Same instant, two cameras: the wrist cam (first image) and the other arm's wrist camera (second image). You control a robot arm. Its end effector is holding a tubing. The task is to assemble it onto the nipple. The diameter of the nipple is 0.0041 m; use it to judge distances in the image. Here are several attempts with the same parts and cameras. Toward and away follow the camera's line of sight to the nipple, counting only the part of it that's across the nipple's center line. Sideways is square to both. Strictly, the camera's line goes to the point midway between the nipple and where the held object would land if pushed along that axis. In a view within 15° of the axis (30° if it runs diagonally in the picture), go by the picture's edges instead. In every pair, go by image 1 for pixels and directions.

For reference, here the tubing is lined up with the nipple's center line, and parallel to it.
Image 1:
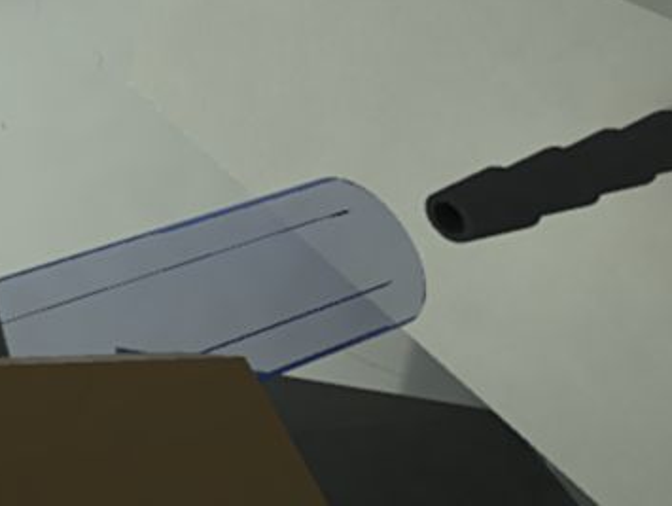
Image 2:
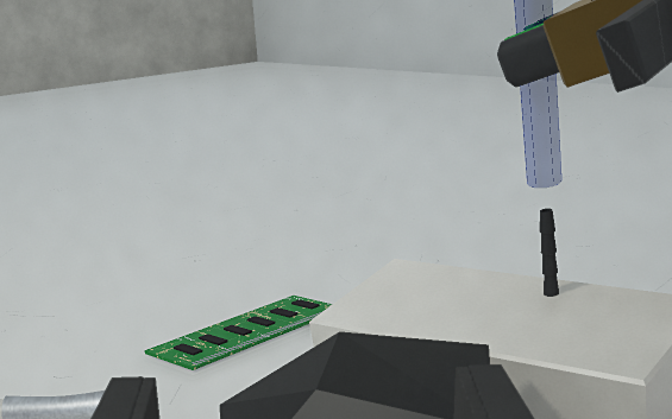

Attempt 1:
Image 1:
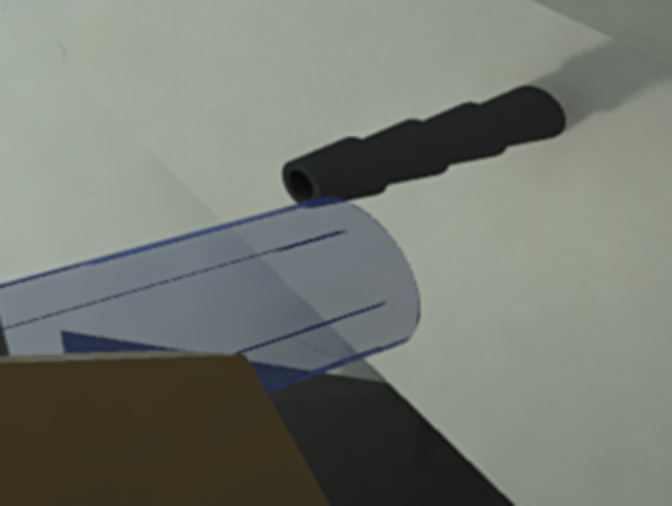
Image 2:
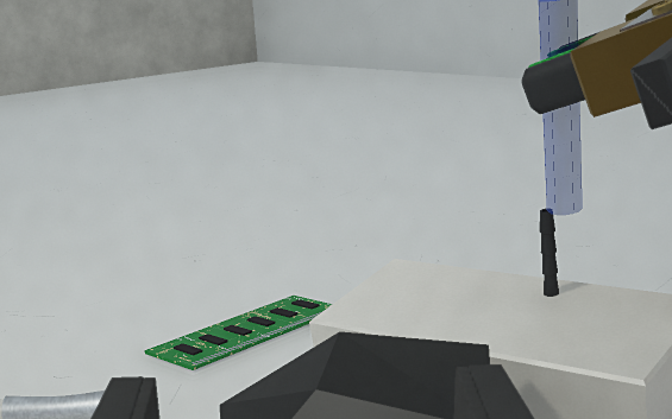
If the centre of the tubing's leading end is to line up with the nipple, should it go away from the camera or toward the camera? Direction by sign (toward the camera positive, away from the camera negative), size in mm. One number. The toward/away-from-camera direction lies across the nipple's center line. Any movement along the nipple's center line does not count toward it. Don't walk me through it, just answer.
-2

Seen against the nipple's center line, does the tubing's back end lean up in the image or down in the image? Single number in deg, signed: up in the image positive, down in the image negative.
1.6

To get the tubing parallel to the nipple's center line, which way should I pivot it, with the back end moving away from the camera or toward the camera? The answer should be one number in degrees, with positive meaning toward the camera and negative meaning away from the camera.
-2.1

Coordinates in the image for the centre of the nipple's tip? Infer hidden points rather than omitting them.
(300, 184)

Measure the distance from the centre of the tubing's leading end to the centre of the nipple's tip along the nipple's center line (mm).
1 mm

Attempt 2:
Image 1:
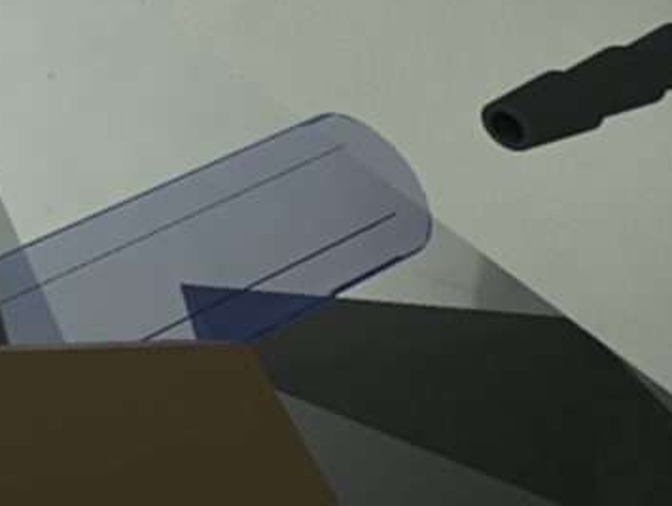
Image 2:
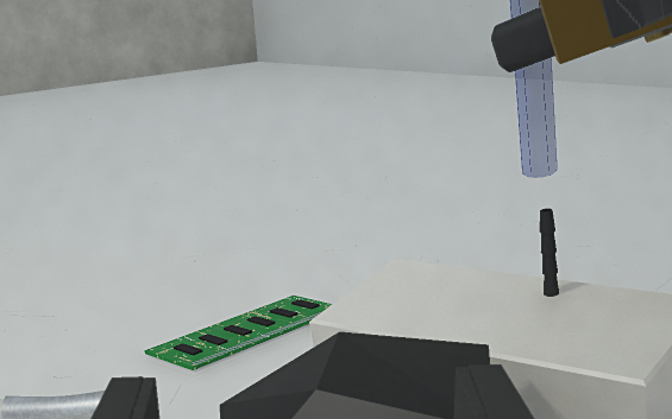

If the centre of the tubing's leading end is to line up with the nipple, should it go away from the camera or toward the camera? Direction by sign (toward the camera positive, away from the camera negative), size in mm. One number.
1

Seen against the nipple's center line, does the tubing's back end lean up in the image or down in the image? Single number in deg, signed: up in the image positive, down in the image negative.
-2.1

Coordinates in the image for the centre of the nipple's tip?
(506, 126)

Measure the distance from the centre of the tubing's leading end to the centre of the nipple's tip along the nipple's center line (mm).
11 mm

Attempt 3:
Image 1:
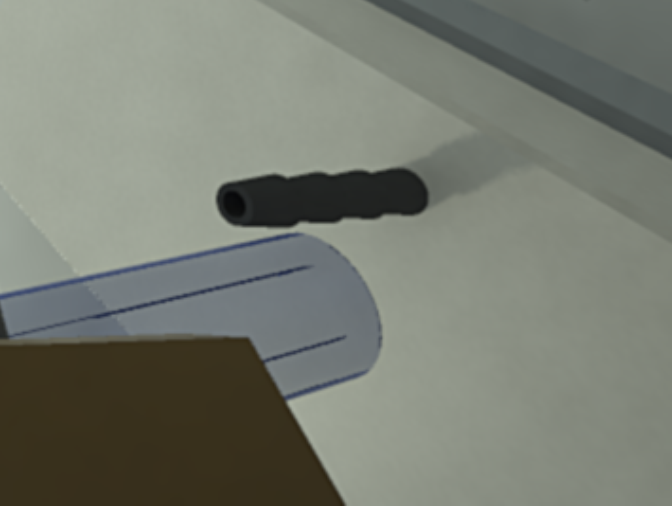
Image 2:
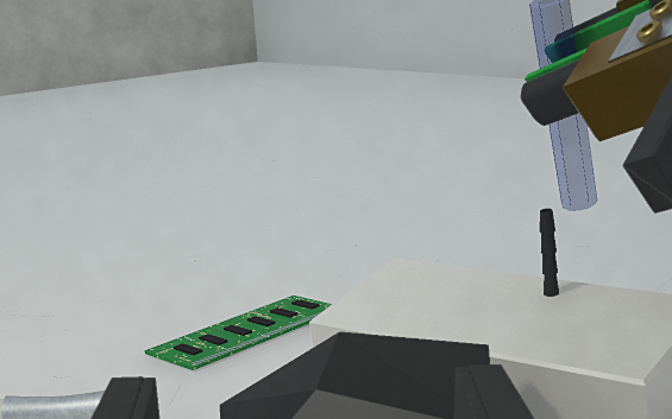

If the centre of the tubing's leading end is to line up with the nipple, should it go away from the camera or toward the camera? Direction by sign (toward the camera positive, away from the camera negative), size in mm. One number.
-6

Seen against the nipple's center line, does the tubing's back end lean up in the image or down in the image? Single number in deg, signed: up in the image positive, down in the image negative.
-3.5

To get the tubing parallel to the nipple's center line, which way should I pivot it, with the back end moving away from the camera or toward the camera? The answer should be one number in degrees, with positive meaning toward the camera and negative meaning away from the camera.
6.9

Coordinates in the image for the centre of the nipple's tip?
(234, 204)

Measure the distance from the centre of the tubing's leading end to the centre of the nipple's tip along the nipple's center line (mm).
3 mm

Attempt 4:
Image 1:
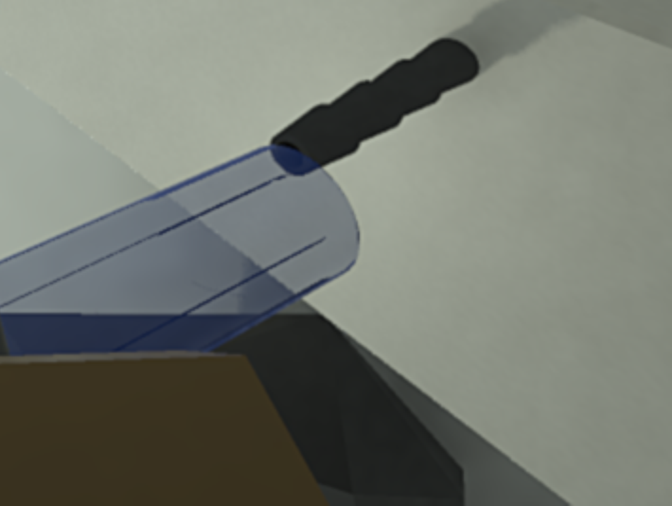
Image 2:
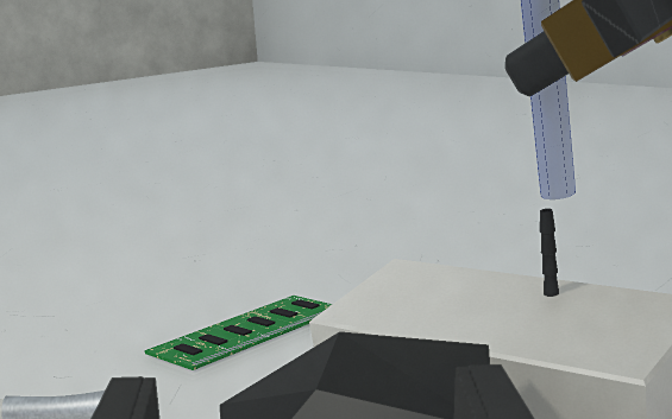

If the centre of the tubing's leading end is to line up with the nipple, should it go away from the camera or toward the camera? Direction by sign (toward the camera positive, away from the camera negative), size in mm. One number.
-2

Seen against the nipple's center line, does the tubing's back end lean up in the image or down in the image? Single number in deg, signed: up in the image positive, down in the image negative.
3.5

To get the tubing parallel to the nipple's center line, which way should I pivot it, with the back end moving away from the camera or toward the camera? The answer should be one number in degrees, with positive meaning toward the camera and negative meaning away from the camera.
0.1

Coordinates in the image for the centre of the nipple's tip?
(289, 154)

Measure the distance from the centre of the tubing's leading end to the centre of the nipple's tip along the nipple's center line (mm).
5 mm

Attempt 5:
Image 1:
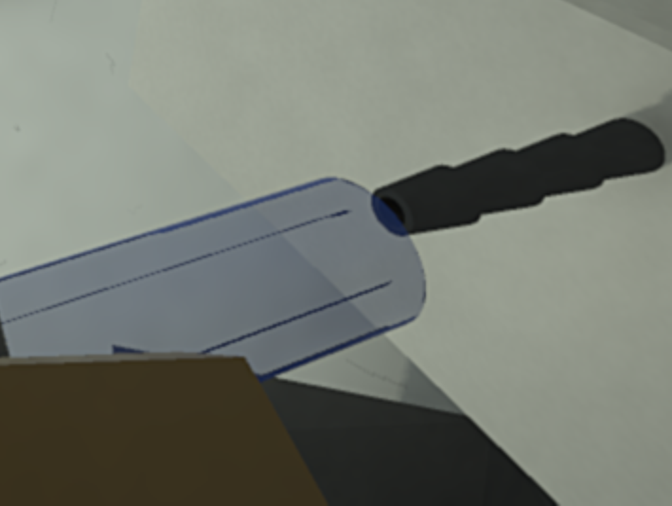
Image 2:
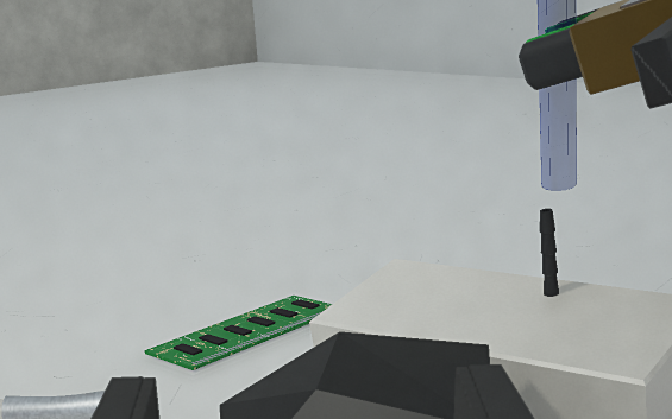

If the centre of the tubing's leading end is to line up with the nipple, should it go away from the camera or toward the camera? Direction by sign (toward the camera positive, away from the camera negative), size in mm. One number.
-3

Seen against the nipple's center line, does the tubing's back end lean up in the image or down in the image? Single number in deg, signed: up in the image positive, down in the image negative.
-2.1

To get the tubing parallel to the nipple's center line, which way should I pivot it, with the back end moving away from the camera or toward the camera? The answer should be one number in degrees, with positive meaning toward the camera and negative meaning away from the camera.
-1.3

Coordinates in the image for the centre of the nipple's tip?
(391, 211)

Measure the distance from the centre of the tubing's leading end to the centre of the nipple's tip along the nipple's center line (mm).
7 mm
